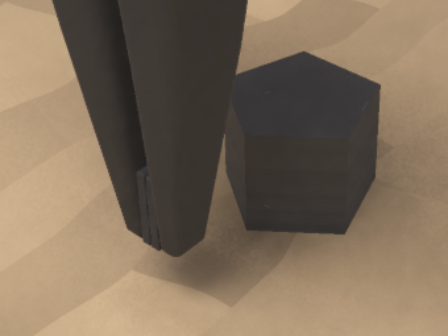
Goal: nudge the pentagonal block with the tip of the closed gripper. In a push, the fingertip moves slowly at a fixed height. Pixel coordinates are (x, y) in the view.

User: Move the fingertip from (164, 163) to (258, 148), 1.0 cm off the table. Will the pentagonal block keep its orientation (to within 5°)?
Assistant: No.
